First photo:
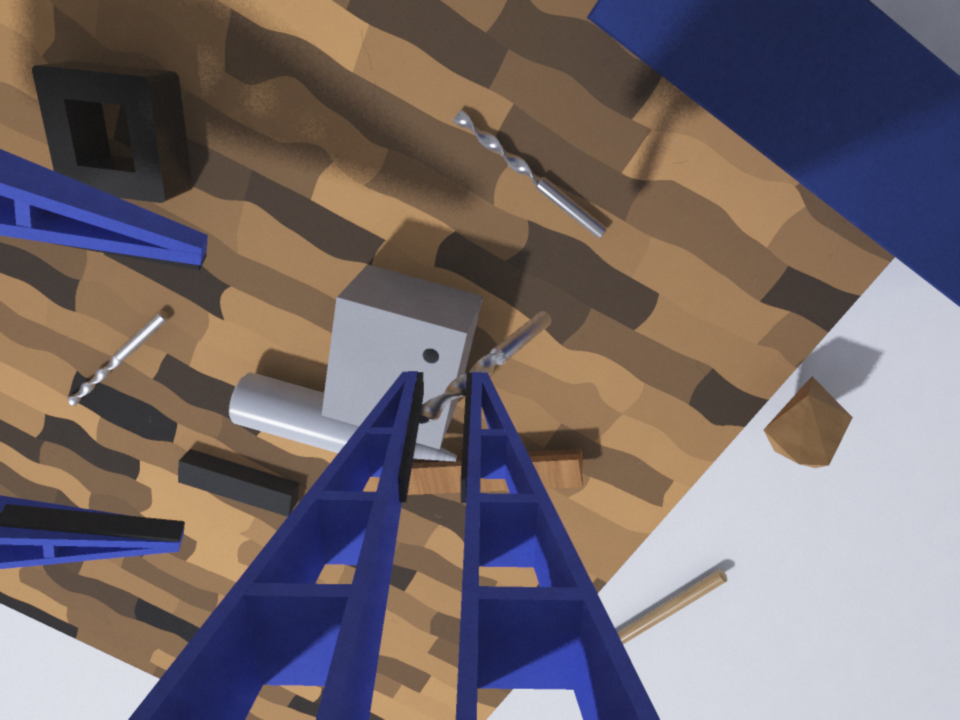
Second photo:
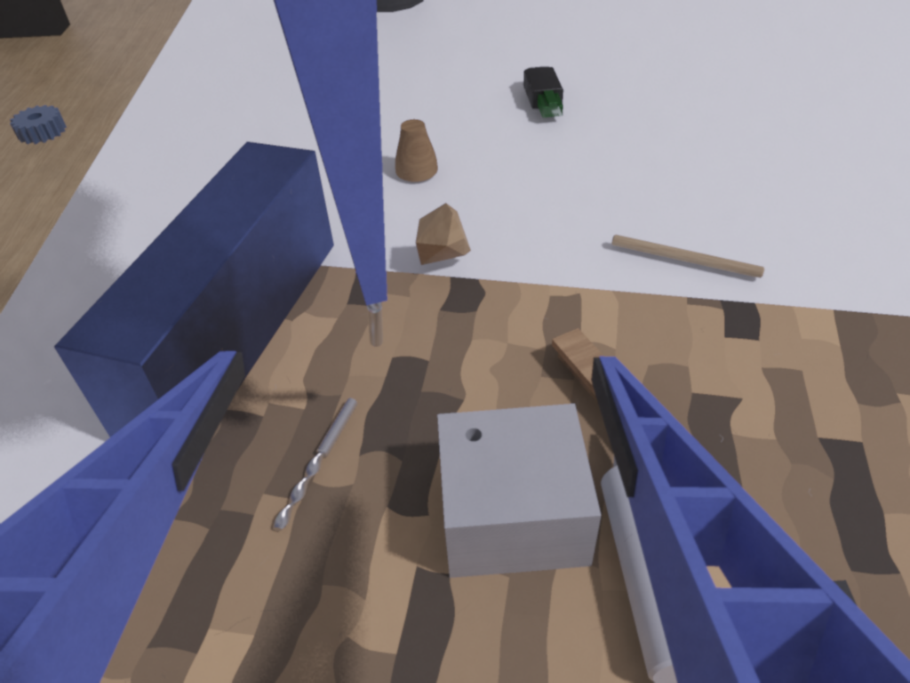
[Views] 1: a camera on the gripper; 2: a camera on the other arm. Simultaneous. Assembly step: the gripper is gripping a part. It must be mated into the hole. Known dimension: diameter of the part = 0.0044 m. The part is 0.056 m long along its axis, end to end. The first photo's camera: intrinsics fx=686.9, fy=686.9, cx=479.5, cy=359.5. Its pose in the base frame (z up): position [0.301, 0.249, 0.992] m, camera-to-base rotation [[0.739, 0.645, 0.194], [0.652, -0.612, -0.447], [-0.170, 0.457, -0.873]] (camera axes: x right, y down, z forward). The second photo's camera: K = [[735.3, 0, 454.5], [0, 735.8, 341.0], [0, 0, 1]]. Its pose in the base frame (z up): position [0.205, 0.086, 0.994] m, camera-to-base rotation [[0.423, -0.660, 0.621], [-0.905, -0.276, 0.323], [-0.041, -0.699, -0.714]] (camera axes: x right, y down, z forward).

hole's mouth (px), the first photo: (430, 355)
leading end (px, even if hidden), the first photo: (544, 318)
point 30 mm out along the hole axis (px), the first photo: (404, 406)
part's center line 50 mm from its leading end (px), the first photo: (438, 404)
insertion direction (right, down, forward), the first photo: [0.17, -0.46, 0.87]
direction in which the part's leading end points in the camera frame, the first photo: [0.52, -0.41, 0.75]
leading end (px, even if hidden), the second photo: (376, 341)
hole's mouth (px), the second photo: (473, 434)
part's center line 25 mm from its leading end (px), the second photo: (374, 306)
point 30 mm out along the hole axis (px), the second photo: (471, 369)
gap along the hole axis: 14.5 mm
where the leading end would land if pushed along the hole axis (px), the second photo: (381, 371)
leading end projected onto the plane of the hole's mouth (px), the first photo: (549, 297)
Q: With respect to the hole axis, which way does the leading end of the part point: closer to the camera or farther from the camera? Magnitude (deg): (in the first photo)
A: closer, 8°
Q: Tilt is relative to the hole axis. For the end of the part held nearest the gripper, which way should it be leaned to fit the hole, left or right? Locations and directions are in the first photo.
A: right
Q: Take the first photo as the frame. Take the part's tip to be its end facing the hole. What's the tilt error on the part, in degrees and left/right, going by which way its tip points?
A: 20° right
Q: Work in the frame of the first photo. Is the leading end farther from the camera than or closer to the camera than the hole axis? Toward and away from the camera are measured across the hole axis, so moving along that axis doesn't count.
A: closer
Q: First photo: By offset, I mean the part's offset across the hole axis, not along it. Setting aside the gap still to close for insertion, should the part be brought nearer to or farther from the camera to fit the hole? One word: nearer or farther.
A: farther
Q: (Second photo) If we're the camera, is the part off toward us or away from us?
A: away from us
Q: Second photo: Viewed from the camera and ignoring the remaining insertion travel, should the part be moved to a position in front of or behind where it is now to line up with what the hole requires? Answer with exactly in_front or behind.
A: in_front
